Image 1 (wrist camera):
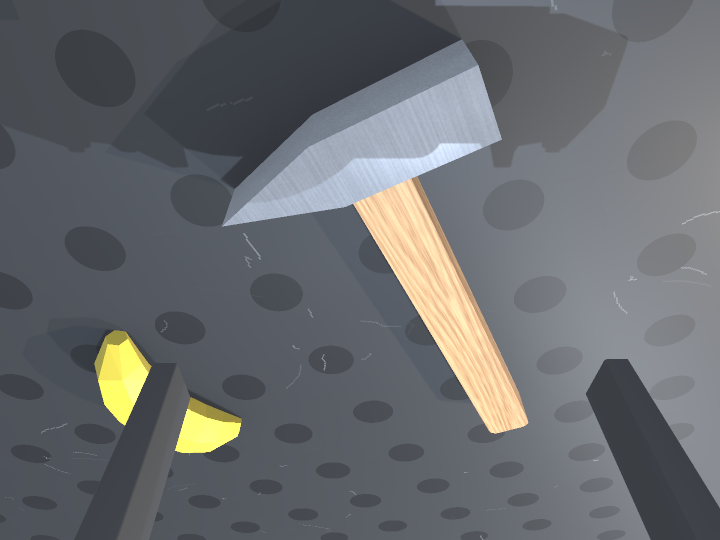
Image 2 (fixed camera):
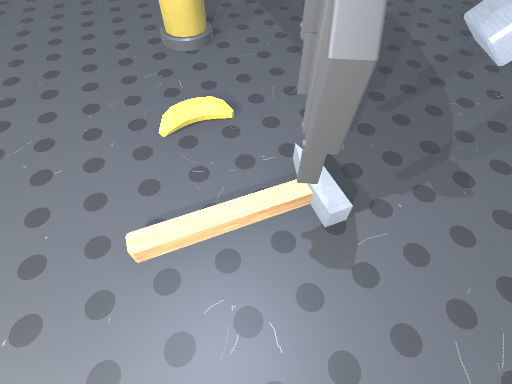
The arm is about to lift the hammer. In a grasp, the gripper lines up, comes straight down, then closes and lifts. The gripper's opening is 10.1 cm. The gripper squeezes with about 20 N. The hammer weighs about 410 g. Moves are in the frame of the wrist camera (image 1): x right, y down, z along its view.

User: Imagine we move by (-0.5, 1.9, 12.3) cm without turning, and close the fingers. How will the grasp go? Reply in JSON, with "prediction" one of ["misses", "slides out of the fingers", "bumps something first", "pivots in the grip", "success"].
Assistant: {"prediction": "bumps something first"}

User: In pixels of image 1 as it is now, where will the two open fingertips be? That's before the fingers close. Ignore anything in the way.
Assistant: (265, 362) and (464, 360)

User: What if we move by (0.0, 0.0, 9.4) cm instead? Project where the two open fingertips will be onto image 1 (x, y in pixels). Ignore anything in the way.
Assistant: (263, 331) and (490, 329)

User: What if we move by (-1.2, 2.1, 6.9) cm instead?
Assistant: (219, 394) and (476, 392)

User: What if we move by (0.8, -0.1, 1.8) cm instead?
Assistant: (236, 364) and (592, 360)
